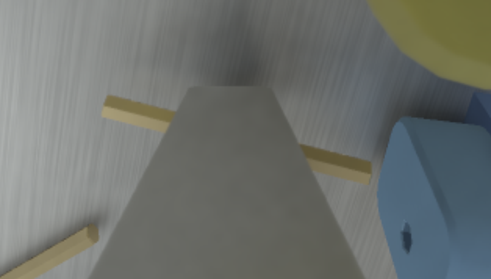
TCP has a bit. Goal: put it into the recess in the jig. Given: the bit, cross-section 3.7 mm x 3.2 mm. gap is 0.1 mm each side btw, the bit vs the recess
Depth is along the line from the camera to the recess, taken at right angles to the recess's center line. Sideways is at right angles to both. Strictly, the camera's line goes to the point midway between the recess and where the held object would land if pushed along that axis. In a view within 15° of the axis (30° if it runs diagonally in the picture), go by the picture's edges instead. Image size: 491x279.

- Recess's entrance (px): (406, 236)
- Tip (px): (369, 172)
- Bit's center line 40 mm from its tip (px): (119, 108)
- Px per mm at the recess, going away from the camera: 2.6
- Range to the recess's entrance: 9.9 cm
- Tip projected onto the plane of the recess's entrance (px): (407, 177)
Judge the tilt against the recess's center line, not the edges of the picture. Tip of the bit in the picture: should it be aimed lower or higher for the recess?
higher
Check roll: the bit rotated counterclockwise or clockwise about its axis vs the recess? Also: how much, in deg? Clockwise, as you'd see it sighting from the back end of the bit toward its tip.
Counterclockwise, 6°
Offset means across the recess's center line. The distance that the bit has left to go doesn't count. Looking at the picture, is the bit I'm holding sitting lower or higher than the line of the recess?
higher
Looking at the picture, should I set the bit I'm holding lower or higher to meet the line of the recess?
lower
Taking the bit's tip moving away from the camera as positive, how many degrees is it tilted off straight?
-2°
